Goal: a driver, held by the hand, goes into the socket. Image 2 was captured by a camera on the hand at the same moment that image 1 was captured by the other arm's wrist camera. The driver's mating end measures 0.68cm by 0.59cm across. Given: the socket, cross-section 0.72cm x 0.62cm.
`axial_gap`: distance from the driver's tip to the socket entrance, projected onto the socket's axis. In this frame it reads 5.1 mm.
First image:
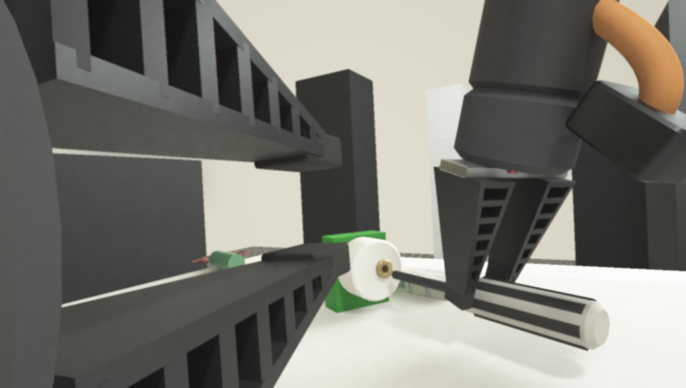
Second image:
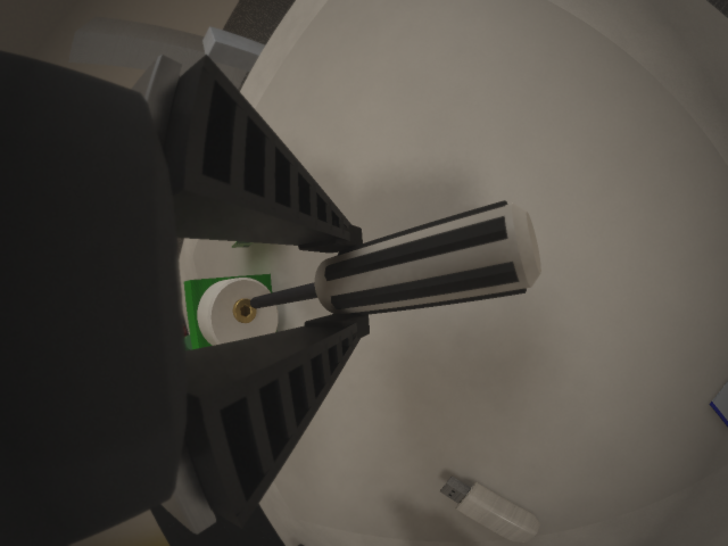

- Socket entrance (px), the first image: x=385, y=269
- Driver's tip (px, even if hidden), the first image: x=394, y=274
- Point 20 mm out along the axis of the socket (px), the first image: x=401, y=273
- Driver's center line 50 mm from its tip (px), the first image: x=444, y=287
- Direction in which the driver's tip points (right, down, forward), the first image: [-0.57, 0.00, 0.82]
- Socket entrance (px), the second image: x=246, y=310
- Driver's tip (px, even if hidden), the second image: x=254, y=303
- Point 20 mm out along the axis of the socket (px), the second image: x=261, y=312
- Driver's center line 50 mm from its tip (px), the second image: x=304, y=292
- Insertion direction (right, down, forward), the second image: [-0.75, 0.08, 0.66]
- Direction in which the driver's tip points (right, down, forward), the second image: [-0.75, 0.18, 0.64]
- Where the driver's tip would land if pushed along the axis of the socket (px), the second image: x=250, y=303
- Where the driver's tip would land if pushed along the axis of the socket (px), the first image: x=390, y=273
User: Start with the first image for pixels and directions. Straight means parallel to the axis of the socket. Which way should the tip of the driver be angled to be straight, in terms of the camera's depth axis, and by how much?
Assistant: Away from the camera, 5.7°
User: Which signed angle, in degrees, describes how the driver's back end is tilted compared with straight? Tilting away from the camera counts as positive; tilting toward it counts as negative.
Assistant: +5.7°
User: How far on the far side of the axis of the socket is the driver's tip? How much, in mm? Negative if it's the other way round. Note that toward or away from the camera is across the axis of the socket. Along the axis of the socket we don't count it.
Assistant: +5.4
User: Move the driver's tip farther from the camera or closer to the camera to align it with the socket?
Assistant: Closer
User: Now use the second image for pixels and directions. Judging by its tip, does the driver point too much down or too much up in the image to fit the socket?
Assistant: down
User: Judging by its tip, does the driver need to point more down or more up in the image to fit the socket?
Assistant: up
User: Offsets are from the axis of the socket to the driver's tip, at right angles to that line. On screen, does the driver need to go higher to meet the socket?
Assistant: No
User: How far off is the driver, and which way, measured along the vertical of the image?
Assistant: 4.9 mm toward the top
